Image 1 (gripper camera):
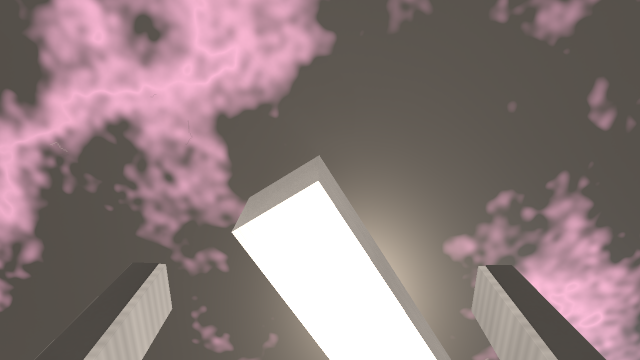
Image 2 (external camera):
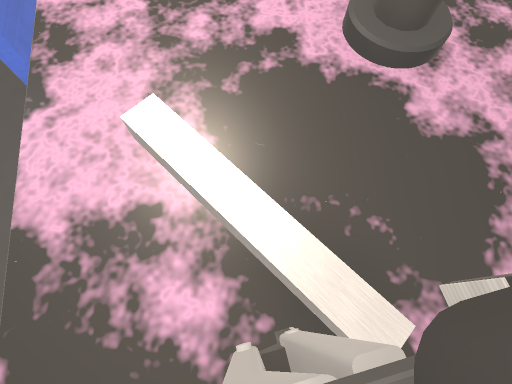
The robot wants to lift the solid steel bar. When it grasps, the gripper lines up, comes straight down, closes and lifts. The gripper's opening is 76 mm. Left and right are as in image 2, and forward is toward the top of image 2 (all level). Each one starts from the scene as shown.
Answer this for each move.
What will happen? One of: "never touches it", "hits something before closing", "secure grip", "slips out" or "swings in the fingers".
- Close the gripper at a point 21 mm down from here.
swings in the fingers
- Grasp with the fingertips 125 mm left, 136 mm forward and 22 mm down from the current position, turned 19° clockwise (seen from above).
slips out
